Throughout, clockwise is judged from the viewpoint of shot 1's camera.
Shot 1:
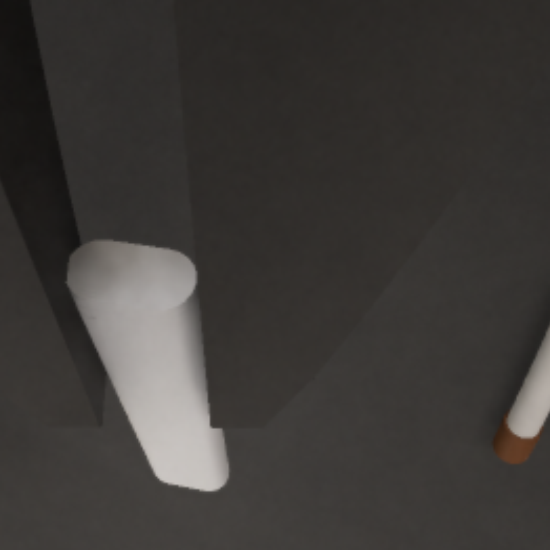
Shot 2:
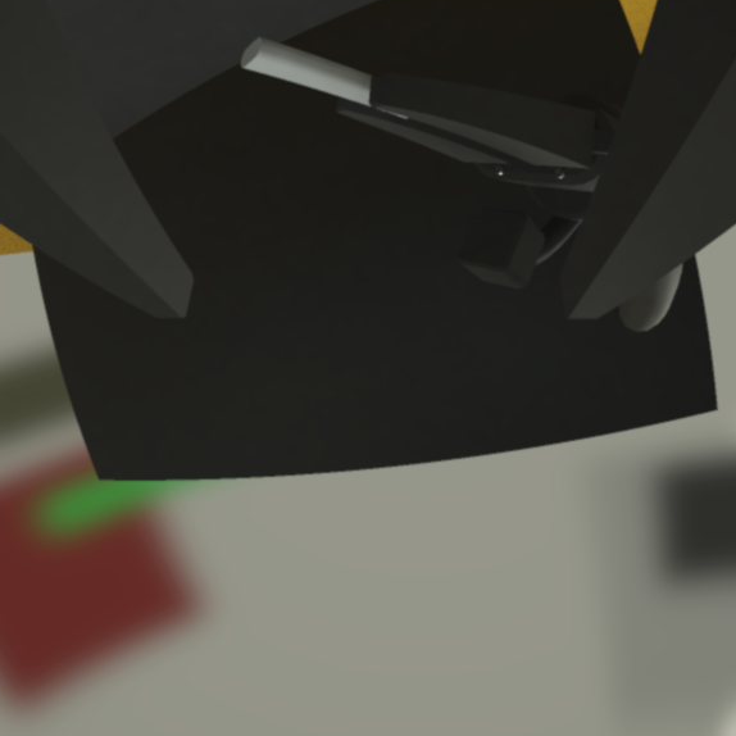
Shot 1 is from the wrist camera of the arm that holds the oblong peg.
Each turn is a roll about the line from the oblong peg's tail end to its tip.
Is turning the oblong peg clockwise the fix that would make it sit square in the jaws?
no
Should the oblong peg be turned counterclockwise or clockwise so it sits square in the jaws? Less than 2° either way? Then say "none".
counterclockwise
